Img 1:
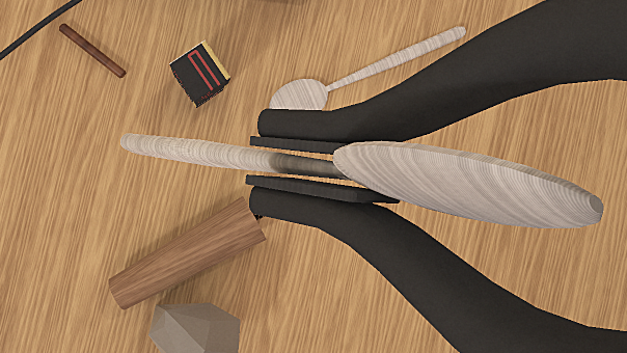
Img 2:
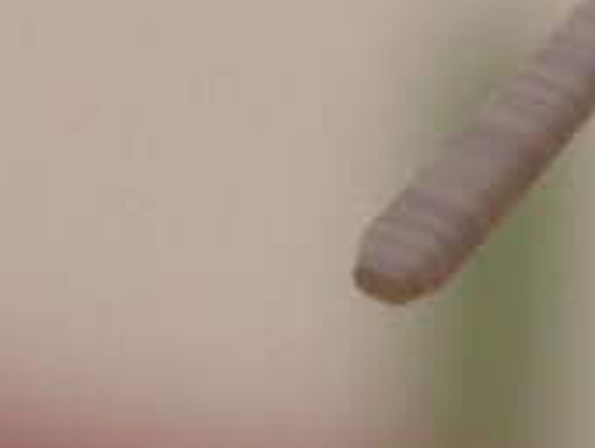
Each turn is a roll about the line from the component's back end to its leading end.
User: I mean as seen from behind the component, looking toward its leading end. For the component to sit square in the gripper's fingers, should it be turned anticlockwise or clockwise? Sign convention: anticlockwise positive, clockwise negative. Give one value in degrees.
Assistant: 18

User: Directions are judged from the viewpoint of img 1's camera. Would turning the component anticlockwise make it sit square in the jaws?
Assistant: yes

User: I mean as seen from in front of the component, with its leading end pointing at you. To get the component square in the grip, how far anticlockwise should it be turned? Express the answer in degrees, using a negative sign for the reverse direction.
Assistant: -18
